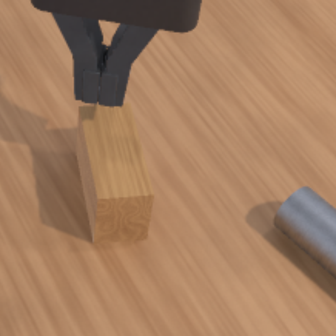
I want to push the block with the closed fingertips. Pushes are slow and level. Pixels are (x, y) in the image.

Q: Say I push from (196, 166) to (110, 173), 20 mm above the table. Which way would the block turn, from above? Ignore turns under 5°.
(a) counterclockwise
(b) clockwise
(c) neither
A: b
